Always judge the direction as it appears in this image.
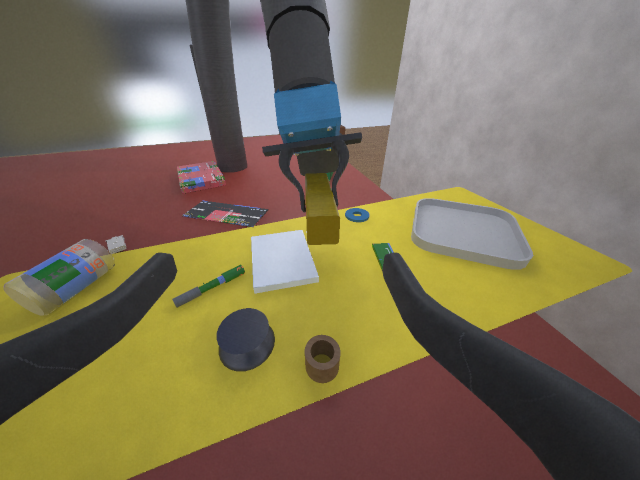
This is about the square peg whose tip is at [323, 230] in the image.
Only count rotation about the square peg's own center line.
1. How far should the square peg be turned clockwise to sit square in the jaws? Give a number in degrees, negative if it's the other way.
-7
